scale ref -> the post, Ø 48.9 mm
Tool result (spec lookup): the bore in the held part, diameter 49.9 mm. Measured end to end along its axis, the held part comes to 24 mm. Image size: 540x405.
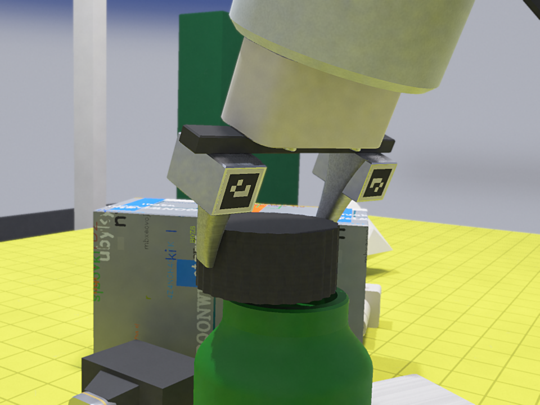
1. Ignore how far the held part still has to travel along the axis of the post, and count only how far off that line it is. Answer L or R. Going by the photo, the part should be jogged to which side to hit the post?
R
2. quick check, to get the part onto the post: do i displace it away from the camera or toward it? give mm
away from the camera, 4.9 mm
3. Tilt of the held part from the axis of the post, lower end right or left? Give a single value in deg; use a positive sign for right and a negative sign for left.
0
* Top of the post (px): (286, 292)
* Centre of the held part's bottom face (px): (266, 285)
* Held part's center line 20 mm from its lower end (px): (268, 233)
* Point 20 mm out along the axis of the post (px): (288, 241)
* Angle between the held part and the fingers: 22°
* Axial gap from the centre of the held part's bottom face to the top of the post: 0.0038 m
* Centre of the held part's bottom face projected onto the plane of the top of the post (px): (265, 294)
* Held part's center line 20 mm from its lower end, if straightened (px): (267, 233)
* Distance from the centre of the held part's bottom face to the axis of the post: 0.0092 m
